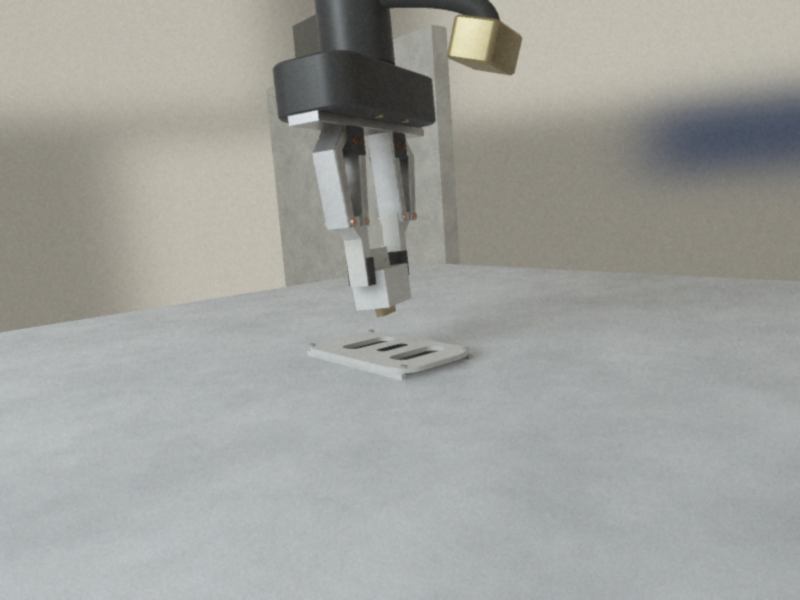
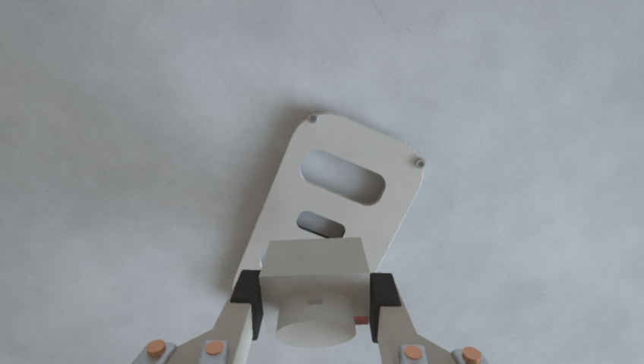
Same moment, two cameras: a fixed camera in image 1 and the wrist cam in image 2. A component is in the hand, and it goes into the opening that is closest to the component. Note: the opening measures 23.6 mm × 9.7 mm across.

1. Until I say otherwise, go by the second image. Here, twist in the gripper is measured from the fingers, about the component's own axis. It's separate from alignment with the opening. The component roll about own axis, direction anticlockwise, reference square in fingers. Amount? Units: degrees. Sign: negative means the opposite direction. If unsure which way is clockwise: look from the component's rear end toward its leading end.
4
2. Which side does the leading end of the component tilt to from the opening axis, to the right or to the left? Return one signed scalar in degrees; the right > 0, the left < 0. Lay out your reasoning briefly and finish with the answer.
Leading end at (316, 255)
30 mm back along its center line: (316, 303)
If it were straight, that would be at (316, 296)
The difference has a component of 0.2 px to the left
At about 2.9 px/mm, that's 0.2 / 2.9 = 0.1 mm
Its rear end leans asin(0.1 / 30) = 0° that way
Final answer: 0
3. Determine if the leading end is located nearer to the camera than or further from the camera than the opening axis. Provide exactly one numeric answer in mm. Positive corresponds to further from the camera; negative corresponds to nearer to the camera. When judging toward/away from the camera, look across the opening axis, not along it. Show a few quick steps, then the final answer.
The second image: leading end at (316, 255), opening at (321, 226)
The first image: leading end at (386, 313), opening at (392, 347)
Let g be the gap along the axis, d the offset away from the second image's camera, and s the offset to the right in the second image
s ≈ -1.9 mm
In the second image it looks 12.1 mm out along the axis: 0.39 g + 0.92 d + 0.01 s = 12.1
In the first image it looks 22.6 mm out along the axis: 0.97 g + 0.11 d - 0.2 s = 22.6
Solving: g = 22.5 mm, d = 3.6 mm
Final answer: 3.6
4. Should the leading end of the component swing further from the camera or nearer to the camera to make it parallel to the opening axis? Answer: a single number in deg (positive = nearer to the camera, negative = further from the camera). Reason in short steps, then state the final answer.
Leading end at (316, 255)
30 mm back along its center line: (316, 303)
If it were straight, that would be at (316, 296)
The difference has a component of 7.0 px further from the camera
At about 2.52 px/mm, that's 7.0 / 2.52 = 2.8 mm
Its rear end leans asin(2.8 / 30) = 5° that way, so its leading end points nearer to the camera
Final answer: -5
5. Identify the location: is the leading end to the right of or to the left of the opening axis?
left
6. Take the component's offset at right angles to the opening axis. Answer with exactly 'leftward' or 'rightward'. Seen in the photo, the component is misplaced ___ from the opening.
leftward
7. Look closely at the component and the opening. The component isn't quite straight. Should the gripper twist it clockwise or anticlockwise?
clockwise
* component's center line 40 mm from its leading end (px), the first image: (377, 254)
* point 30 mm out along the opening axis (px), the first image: (389, 303)
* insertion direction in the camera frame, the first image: [0.07, 0.99, 0.16]
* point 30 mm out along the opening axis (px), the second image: (321, 256)
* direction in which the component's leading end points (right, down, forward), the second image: [0.00, -0.37, 0.93]
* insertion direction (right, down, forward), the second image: [-0.01, -0.28, 0.96]
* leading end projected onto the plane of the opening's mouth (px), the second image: (317, 233)
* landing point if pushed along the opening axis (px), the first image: (388, 346)
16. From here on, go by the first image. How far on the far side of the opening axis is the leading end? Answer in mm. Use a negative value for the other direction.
3.4
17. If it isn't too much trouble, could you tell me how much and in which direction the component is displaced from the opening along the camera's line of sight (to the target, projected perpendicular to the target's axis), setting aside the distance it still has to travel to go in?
3.4 mm away from the camera
